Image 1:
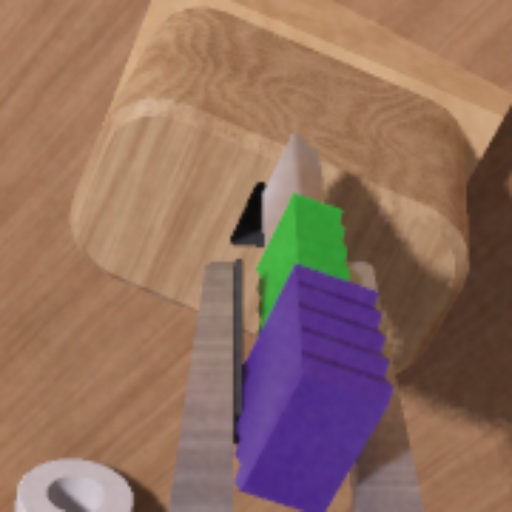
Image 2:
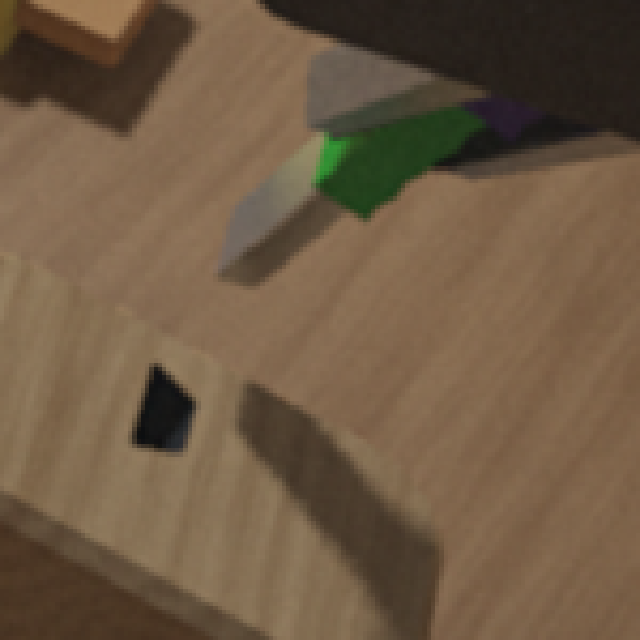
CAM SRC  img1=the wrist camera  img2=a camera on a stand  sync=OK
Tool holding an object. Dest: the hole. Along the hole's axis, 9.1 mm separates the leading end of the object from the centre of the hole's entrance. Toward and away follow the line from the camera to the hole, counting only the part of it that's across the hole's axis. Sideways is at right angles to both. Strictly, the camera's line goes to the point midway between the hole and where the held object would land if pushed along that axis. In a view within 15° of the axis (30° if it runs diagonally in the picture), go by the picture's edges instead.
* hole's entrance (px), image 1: (260, 219)
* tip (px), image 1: (294, 169)
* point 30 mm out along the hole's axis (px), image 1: (227, 350)
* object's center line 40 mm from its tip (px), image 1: (308, 382)
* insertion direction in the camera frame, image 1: [0.16, -0.45, 0.88]
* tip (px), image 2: (242, 255)
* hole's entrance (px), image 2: (165, 414)
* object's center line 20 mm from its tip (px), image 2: (381, 137)
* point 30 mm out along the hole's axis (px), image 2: (330, 218)
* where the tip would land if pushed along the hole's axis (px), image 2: (196, 311)
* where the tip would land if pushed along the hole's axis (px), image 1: (301, 136)
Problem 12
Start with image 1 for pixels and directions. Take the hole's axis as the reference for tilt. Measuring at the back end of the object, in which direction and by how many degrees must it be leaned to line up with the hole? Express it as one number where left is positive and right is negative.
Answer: +8°
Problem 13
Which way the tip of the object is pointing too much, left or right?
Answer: It points too much to the left.
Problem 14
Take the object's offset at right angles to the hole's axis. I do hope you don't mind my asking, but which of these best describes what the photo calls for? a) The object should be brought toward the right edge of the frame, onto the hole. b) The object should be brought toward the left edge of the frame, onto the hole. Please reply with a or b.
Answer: b
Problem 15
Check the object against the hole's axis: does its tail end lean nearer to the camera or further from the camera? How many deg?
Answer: further, 1°
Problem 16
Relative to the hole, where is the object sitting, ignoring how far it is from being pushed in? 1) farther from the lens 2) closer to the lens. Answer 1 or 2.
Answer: 2
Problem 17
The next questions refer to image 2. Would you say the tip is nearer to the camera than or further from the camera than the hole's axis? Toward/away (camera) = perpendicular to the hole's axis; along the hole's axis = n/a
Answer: further
